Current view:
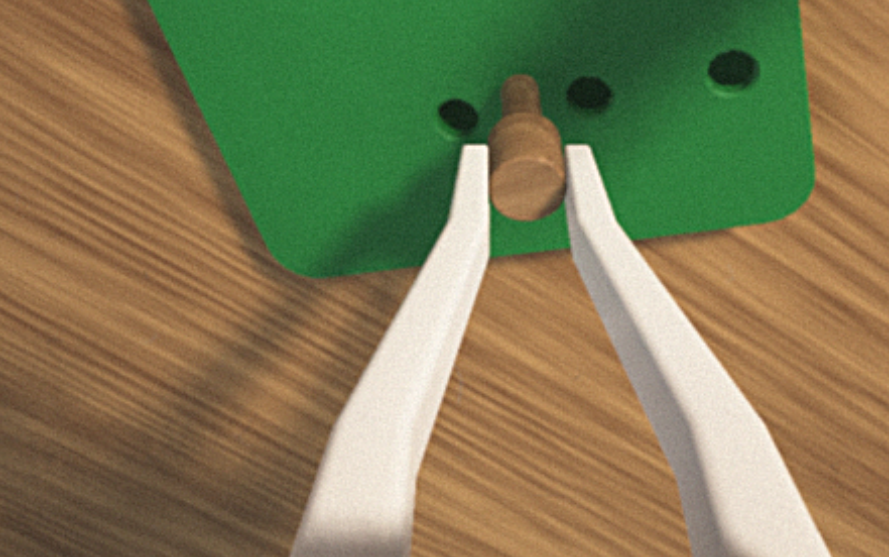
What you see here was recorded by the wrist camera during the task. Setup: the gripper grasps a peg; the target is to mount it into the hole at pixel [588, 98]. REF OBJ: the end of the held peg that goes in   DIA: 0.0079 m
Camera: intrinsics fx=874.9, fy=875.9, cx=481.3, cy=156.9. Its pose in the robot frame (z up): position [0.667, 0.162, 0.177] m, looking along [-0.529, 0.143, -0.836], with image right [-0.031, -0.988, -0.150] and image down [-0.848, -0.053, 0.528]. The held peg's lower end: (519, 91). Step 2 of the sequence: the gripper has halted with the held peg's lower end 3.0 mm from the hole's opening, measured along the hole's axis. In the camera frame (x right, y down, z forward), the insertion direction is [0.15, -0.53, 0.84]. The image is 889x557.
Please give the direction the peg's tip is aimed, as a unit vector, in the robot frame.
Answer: [0.01, 0.15, -0.99]
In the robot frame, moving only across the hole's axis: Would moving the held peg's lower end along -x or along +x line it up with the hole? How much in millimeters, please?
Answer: 2.6 mm -x
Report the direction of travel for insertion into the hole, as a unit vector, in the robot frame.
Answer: [0.00, 0.00, -1.00]
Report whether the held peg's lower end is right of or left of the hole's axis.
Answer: left
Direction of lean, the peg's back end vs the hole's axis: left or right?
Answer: right
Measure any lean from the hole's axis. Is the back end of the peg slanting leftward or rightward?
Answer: It slants rightward.
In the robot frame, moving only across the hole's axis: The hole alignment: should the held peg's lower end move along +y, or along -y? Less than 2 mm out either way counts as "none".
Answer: -y
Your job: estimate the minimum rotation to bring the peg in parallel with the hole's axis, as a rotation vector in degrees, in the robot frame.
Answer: [-9, 1, 0]
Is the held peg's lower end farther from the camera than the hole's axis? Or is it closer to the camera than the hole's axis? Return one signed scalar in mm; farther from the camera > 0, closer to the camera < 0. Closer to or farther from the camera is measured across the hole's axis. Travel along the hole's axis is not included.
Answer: -0.6
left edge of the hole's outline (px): (566, 94)
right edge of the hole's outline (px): (610, 101)
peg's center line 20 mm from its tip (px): (523, 141)
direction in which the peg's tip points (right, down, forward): [0.00, -0.54, 0.84]
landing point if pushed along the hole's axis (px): (521, 84)
